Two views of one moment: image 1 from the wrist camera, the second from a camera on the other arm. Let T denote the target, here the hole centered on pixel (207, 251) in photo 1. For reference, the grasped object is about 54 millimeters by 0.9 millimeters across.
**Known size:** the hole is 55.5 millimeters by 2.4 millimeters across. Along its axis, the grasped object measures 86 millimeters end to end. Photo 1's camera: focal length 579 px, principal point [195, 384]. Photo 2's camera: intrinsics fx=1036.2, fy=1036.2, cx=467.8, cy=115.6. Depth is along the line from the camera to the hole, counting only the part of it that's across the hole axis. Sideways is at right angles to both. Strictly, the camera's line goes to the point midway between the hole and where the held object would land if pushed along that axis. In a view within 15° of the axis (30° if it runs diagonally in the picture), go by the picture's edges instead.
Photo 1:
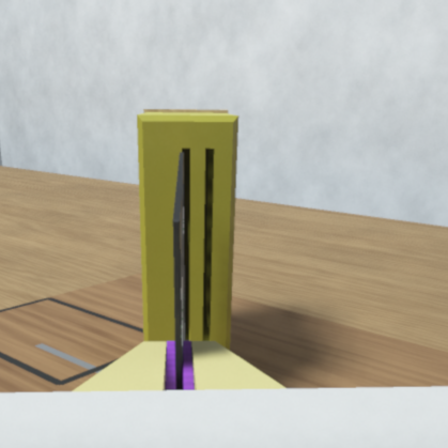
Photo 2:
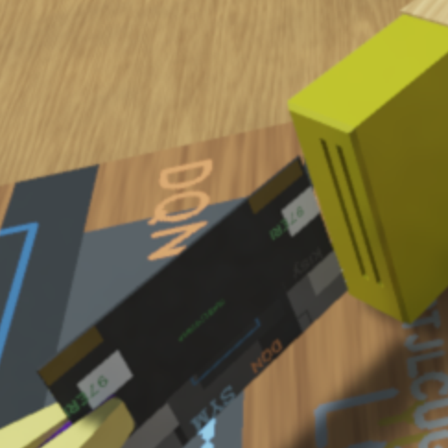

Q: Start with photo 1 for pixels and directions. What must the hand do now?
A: Move the grasped object 7.4 mm right. Then push it straight in.
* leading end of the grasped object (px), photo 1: [182, 257]
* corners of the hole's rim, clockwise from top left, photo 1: [205, 148], [214, 148], [210, 341], [202, 341]
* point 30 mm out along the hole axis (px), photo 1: [213, 280]
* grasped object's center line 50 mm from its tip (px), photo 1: [181, 321]
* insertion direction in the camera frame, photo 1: [-0.02, -0.44, 0.90]
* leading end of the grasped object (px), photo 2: [324, 225]
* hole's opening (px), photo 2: [360, 219]
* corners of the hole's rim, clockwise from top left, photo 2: [335, 144], [341, 146], [382, 286], [377, 283]
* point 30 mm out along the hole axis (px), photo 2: [287, 284]
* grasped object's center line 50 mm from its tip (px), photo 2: [194, 341]
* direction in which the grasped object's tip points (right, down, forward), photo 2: [0.62, -0.56, 0.55]
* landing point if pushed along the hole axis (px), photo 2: [342, 210]
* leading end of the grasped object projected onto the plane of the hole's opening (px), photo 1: [182, 250]
